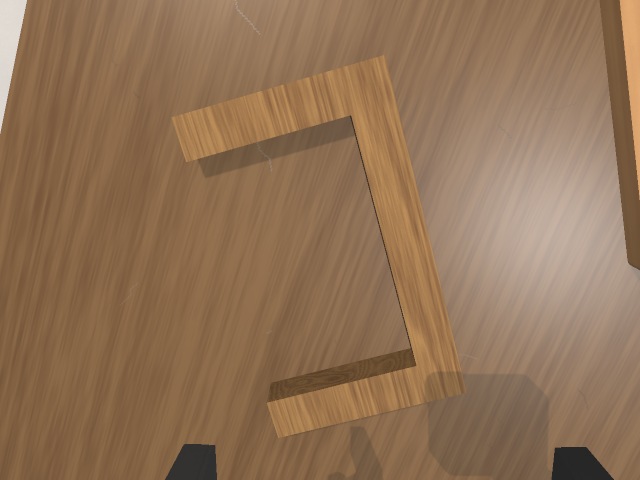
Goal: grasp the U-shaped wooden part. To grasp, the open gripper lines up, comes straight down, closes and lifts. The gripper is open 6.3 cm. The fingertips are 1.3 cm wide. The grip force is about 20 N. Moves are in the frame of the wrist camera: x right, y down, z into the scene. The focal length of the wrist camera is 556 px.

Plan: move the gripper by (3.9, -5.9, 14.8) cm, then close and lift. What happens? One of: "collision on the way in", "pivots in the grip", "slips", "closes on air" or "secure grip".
secure grip
